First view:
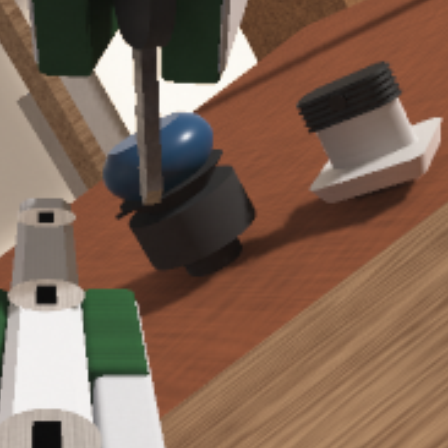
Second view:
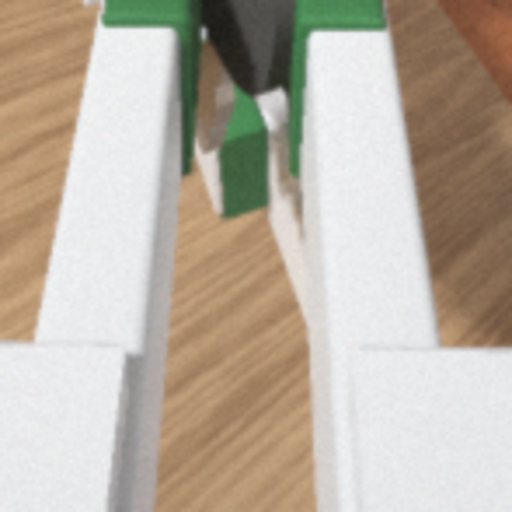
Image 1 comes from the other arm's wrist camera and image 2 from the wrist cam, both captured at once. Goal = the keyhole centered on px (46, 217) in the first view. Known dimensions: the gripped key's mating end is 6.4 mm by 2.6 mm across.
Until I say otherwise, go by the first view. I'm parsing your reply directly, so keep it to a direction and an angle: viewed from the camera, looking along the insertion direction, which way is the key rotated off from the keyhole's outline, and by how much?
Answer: counterclockwise 7°

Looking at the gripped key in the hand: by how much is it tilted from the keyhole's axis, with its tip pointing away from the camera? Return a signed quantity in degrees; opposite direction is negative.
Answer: +2

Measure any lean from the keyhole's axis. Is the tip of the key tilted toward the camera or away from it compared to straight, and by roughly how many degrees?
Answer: Away from the camera, 2°

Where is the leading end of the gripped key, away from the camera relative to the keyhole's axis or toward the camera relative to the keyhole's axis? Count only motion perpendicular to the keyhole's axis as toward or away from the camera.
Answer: toward
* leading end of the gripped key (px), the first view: [150, 202]
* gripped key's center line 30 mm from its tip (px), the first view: [142, 13]
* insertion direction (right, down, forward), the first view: [0.00, 0.92, 0.40]
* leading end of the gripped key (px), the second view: [208, 146]
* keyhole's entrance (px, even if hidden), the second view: [388, 325]
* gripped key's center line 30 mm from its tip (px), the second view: [228, 18]
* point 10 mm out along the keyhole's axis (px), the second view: [397, 299]
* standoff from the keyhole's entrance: 0.012 m
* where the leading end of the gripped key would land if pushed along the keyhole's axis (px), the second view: [209, 183]
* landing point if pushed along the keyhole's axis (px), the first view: [146, 268]

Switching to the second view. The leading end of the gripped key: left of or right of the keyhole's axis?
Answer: left

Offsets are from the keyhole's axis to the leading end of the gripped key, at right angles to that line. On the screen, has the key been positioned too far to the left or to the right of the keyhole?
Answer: It has been positioned too far to the left.

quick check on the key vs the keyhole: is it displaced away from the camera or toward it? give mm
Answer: away from the camera, 16 mm

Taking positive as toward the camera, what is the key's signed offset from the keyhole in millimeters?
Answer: -16 mm

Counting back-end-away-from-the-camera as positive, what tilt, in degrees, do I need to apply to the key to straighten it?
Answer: -4 degrees

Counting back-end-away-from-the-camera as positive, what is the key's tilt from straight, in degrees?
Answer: 4 degrees
